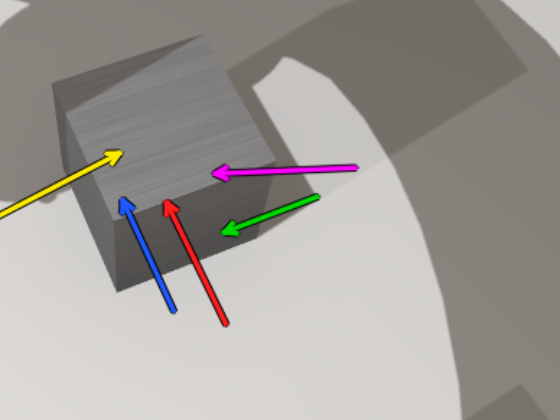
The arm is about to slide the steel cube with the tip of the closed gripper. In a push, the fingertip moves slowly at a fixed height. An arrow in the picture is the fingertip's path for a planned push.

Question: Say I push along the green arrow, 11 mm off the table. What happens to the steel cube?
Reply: It slides, and turns clockwise by about 35° (seen from above).
